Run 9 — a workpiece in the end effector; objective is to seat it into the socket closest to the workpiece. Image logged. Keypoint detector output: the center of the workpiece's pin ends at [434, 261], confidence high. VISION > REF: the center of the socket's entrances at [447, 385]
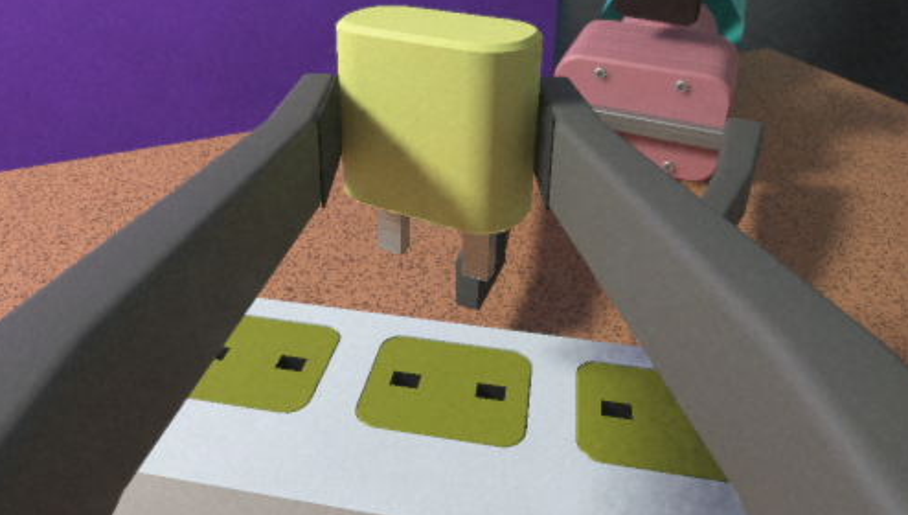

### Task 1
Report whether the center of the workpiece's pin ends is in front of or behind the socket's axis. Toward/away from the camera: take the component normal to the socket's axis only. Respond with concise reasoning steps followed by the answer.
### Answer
Leading end at [434, 261], socket at [447, 385]
Gap along the axis ≈ 38.1 mm
Pushed straight in, it lands at [433, 392]
Its miss has a component of 6.6 px toward the viewer
Scale that way ≈ 2.9 px/mm
Offset = 6.6 / 2.9 = 2.3 mm
Answer: in front

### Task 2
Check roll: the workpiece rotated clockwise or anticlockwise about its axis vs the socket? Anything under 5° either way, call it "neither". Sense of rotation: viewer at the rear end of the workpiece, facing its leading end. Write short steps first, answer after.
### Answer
Across its leading end, its midline runs from [382, 246] to [490, 278]
Matched to the socket, that would run from [375, 255] to [495, 268]
So it's rolled about 17° clockwise
Answer: clockwise

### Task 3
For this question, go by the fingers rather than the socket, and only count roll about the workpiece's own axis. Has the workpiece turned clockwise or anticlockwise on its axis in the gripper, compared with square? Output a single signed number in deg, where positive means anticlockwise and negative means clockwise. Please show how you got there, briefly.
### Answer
Across its leading end, its midline runs from [382, 246] to [490, 278]
Square in the fingers, that would run from [373, 261] to [495, 262]
So it's rolled about 27° clockwise
Answer: -27

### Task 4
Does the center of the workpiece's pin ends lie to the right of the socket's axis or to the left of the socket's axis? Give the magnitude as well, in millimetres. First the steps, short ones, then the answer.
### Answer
Leading end at [434, 261], socket at [447, 385]
Gap along the axis ≈ 38.1 mm
Pushed straight in, it lands at [433, 392]
Its miss has a component of 14.2 px to the left
Scale that way ≈ 3.96 px/mm
Offset = 14.2 / 3.96 = 3.6 mm
Answer: left, 3.6 mm

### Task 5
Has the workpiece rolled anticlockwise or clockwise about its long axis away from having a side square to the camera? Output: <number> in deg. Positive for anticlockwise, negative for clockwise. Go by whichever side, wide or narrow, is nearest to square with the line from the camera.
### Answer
-27

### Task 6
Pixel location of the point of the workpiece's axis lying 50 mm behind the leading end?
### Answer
[437, 54]

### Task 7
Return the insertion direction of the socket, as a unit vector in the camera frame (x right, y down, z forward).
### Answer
[-0.01, 0.94, 0.35]

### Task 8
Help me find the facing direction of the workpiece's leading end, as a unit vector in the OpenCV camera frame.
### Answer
[-0.01, 0.94, 0.35]

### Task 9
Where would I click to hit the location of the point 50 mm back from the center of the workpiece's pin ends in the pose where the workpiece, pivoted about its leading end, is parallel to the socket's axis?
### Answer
[437, 54]
